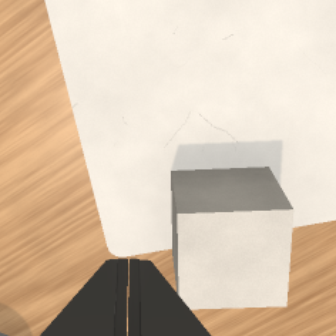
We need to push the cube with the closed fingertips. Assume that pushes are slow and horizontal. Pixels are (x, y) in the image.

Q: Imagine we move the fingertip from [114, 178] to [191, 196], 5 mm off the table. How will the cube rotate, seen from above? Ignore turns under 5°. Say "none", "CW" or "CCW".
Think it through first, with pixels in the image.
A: In the image, it goes mostly right.
The center of mass is at [225, 235]. Projected to the push's height, it's at [220, 215].
The push's line passes above the center of mass.
Pushing right, above the center of mass, turns it clockwise.
Answer: CW
